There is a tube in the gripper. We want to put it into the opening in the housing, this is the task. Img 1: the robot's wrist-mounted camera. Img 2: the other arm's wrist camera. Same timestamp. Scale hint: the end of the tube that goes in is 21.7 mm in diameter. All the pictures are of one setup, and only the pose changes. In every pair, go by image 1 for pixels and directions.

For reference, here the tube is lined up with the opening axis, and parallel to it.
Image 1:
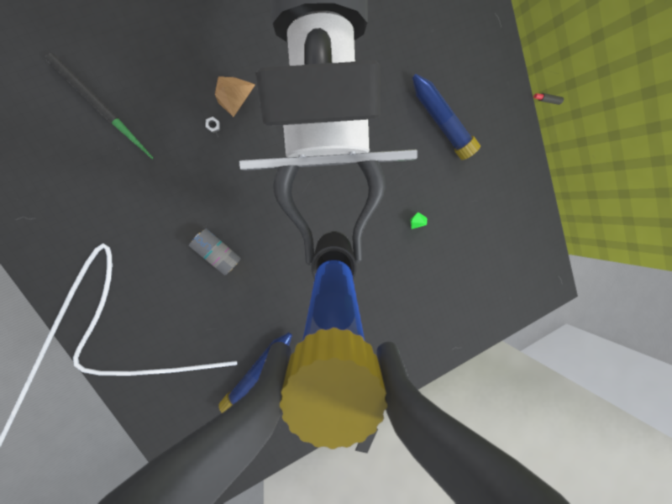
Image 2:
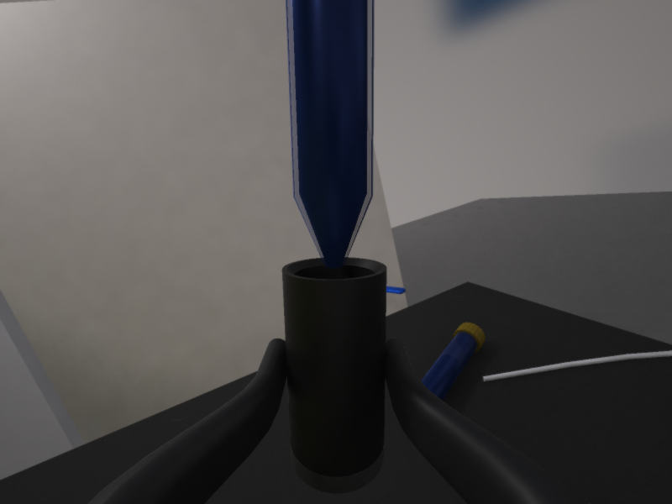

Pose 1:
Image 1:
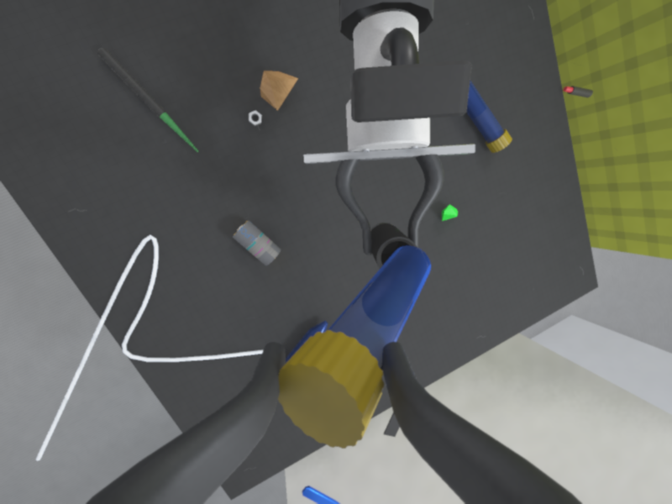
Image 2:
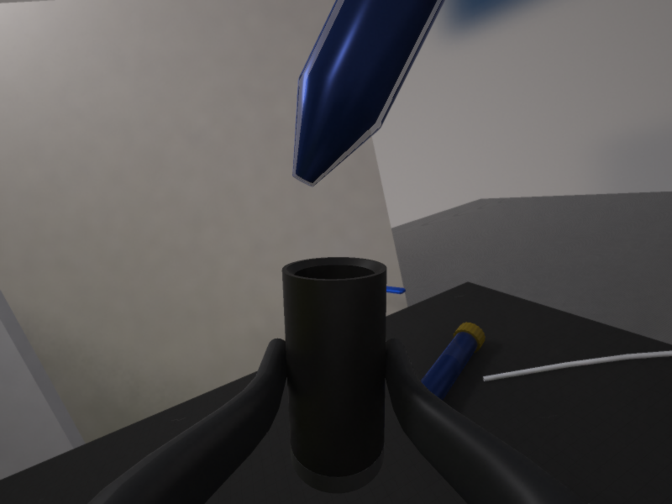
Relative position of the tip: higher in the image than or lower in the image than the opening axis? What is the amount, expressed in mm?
Higher, 10.3 mm

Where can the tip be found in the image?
[418, 252]

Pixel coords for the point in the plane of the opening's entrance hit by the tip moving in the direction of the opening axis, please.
[408, 243]

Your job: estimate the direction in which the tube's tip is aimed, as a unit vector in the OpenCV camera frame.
[0.45, -0.34, 0.82]

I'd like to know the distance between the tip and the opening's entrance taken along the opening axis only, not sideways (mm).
23.2 mm
